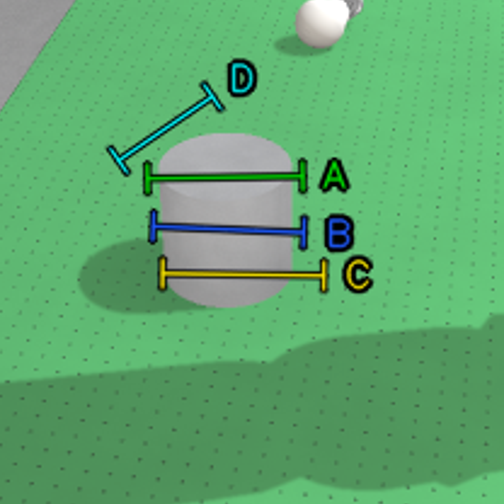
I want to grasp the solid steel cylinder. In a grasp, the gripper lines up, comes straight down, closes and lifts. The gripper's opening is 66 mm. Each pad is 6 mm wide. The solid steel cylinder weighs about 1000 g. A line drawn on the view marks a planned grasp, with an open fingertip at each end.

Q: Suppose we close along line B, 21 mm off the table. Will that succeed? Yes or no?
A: Yes
